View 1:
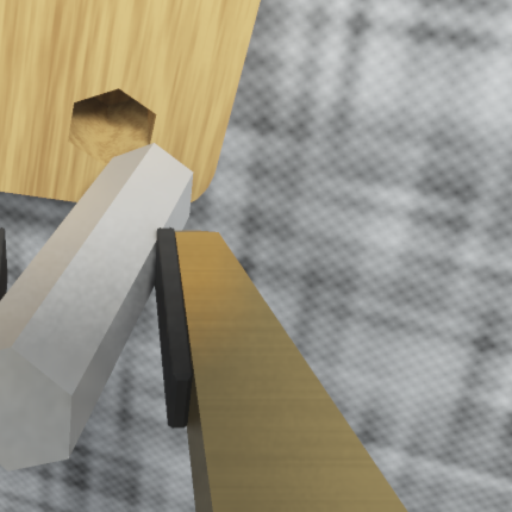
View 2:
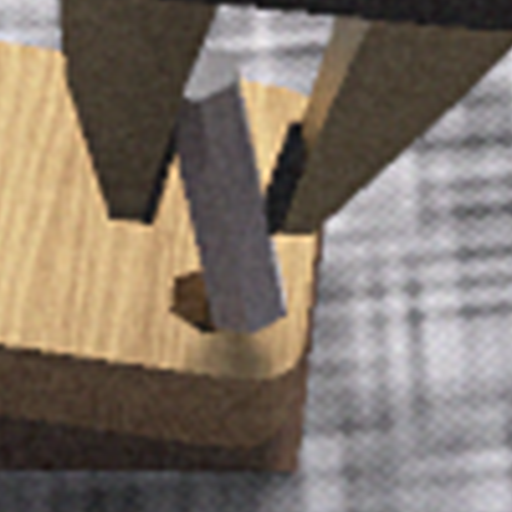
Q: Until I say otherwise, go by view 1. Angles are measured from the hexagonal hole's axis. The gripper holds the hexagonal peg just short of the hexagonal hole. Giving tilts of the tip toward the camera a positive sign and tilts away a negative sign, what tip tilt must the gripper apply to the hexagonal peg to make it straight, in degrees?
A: +13.3°
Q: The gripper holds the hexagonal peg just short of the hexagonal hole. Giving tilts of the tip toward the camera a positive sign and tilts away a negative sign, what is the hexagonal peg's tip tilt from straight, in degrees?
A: -13.3°
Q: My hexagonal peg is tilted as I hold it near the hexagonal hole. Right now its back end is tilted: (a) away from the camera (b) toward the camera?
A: b
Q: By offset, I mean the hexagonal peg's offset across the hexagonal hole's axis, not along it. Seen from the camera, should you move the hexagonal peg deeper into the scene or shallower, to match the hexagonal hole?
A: Shallower
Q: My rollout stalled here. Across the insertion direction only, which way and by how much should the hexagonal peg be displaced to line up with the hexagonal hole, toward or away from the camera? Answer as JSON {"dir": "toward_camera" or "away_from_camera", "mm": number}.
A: {"dir": "toward_camera", "mm": 5.2}
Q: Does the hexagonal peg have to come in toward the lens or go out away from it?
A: in
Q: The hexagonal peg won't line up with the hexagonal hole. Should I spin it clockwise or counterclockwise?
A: Spin it 7.5° clockwise.
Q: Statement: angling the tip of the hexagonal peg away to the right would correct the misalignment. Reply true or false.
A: false
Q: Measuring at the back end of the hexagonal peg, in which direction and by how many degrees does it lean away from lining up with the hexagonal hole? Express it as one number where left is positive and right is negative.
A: +15.6°
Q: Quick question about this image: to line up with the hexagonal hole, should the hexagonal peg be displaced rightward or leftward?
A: It should be displaced leftward.
